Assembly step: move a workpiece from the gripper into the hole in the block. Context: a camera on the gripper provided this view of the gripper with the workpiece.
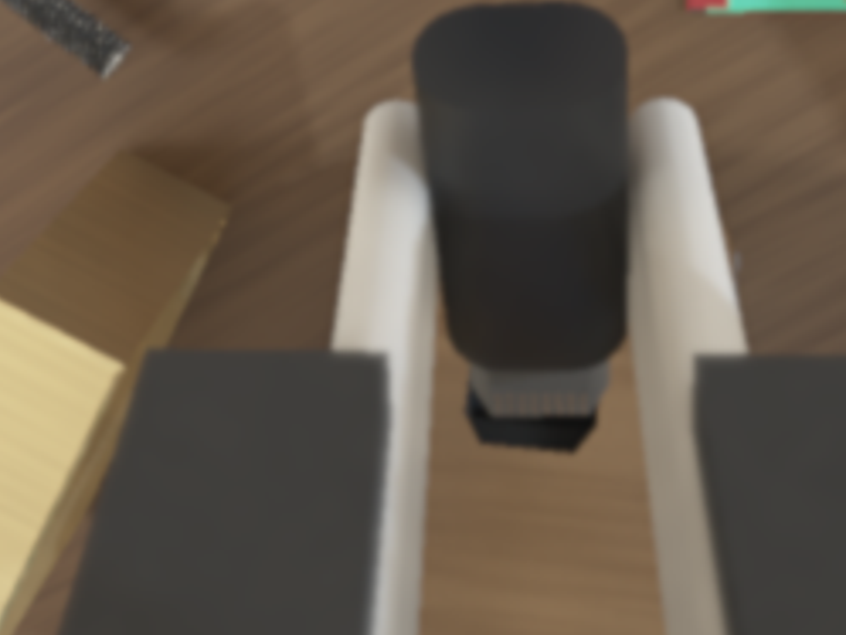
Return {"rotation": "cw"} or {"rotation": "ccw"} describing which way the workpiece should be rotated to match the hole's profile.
{"rotation": "cw"}
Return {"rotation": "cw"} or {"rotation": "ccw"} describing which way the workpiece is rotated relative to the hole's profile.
{"rotation": "ccw"}
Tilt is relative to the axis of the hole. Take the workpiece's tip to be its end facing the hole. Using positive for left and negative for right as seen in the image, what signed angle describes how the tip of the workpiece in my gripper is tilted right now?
-2°
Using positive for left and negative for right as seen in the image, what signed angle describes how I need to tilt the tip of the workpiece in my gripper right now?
2°
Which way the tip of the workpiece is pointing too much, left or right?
It points too much to the right.
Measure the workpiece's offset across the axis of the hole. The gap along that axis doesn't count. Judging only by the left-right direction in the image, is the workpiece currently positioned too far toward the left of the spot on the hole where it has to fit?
No
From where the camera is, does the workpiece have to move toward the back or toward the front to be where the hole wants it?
back
